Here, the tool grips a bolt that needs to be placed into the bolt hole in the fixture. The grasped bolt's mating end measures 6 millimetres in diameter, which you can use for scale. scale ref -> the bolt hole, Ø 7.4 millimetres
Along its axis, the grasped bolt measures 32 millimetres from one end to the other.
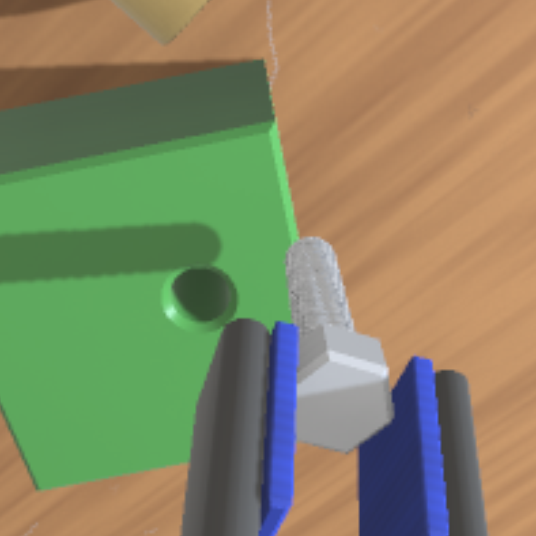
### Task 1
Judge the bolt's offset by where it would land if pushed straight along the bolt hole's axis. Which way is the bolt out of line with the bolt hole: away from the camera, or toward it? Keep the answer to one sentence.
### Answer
It is out of line toward the camera.
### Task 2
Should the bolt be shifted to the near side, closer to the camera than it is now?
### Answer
No
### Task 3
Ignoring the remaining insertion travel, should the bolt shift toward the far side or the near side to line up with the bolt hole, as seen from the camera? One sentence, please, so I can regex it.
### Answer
It should shift toward the far side.
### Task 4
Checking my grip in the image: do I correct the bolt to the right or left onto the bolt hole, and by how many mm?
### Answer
Left, 13.4 mm
